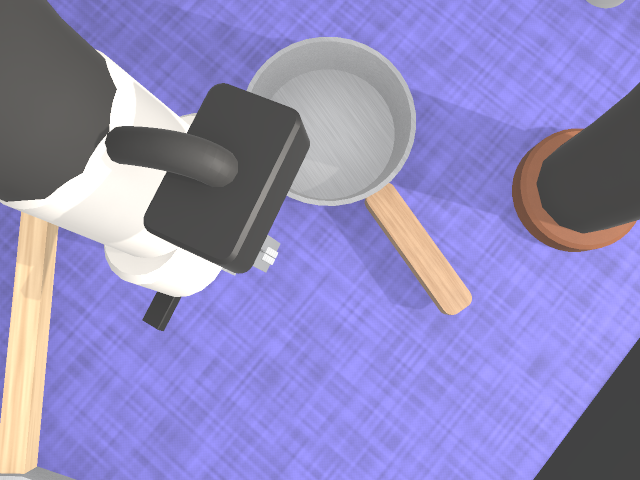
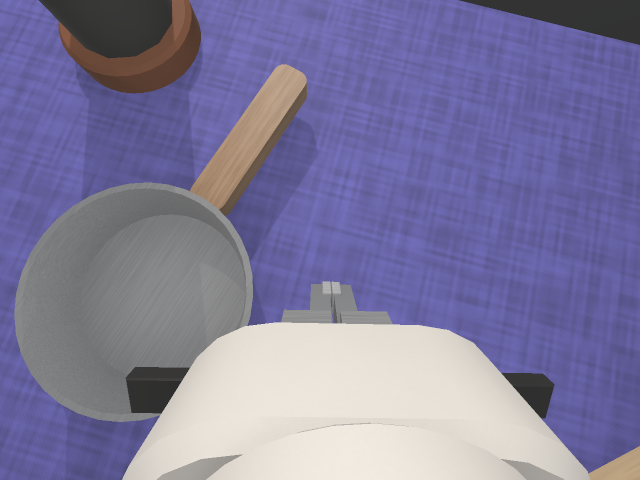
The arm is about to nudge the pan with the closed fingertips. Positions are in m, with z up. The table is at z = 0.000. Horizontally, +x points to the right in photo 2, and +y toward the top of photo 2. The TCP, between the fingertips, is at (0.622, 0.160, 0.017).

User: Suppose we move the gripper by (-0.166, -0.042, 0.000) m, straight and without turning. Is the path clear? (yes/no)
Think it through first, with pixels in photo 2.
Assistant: Path of the gripper's tip: (330, 291) to (32, 369)
Height above the table: 0.017 m to 0.017 m
After 0.033 m, a finger hits the pan at (249, 310).
Answer: no
